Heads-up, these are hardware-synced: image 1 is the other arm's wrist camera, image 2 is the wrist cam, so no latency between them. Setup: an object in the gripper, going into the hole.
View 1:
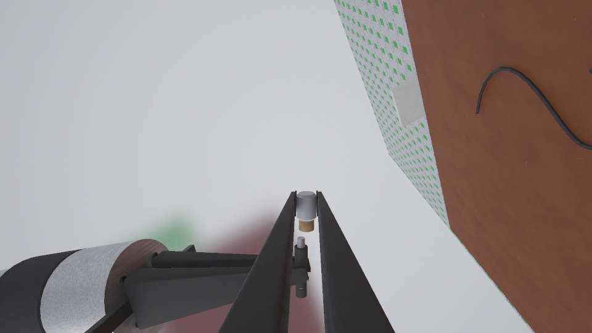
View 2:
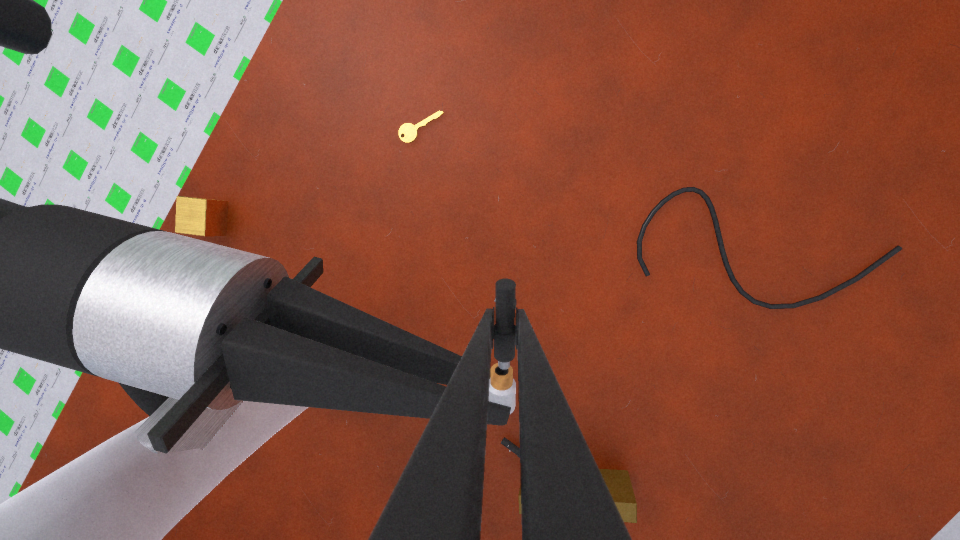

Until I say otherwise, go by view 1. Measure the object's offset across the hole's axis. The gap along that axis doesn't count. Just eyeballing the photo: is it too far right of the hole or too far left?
It's too far left.

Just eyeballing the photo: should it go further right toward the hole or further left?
It should go further right.

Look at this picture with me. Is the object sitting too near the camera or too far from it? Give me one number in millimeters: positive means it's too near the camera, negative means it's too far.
-1.6 mm

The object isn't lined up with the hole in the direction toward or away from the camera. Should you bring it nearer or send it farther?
Nearer
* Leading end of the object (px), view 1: (301,237)
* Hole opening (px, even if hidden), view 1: (306,229)
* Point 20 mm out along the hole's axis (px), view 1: (306,257)
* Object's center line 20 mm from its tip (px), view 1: (301,265)
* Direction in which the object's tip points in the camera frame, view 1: [-0.01, -0.98, -0.19]
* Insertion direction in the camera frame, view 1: [-0.01, -0.98, -0.19]
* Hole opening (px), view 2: (501,370)
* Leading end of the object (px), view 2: (504,365)
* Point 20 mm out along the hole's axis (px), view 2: (502,335)
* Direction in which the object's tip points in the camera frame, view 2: [0.02, 0.83, 0.56]
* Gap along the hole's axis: 6.9 mm
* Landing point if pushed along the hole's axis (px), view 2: (503,377)
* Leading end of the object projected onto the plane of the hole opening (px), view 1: (300,228)

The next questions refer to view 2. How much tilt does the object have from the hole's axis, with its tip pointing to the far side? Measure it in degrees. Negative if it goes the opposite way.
0

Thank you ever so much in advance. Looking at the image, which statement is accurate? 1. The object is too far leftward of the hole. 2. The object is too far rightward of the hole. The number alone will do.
2

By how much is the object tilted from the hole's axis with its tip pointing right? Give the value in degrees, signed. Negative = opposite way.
0
